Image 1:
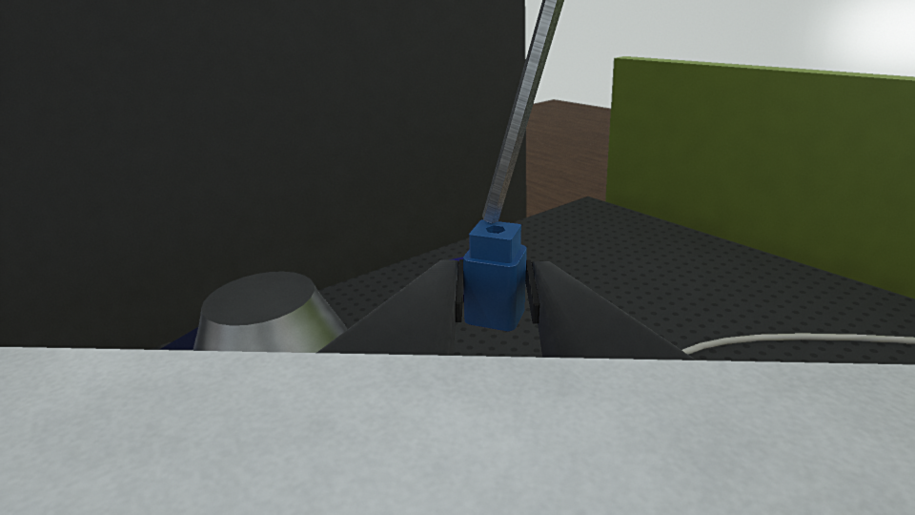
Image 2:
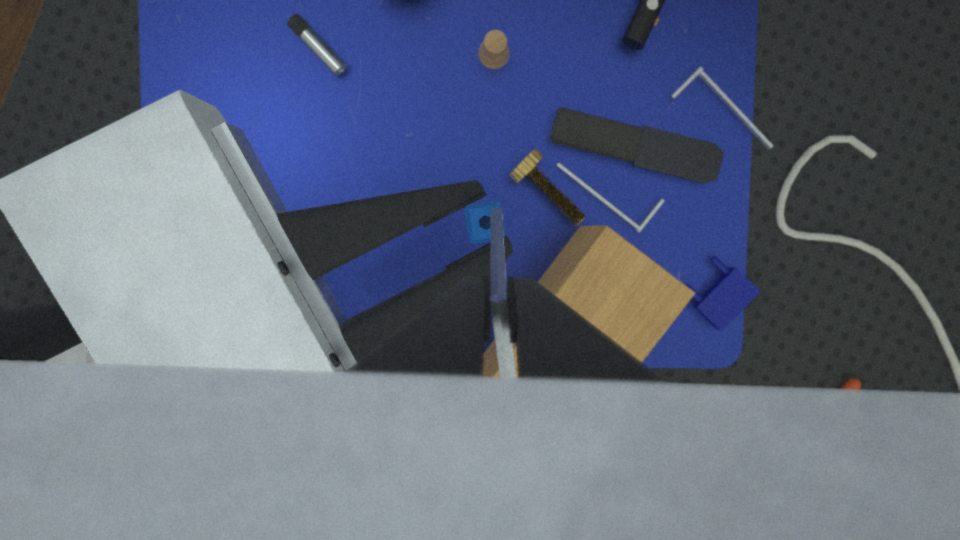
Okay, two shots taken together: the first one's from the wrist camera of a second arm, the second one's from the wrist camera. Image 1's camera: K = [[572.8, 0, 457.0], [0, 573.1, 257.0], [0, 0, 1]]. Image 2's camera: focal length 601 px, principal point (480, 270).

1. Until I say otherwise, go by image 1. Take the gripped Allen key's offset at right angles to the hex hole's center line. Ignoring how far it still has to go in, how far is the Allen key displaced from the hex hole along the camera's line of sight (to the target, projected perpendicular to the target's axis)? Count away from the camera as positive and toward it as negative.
+5 mm
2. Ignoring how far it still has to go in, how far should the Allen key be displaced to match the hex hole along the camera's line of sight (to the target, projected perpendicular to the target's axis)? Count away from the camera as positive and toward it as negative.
-5 mm
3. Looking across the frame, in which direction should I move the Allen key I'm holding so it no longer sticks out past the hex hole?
To the right.
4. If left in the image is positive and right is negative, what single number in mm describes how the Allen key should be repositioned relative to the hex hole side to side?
-1 mm
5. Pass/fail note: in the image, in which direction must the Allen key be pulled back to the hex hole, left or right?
Right
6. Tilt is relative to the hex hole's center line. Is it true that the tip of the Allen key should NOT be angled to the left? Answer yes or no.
yes
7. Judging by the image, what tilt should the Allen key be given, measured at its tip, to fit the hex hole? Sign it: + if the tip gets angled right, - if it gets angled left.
13.8°
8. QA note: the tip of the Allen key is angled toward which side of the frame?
Left
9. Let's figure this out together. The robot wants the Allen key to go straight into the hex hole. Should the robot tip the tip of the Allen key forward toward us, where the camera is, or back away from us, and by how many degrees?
Forward toward us, 9.4 degrees.
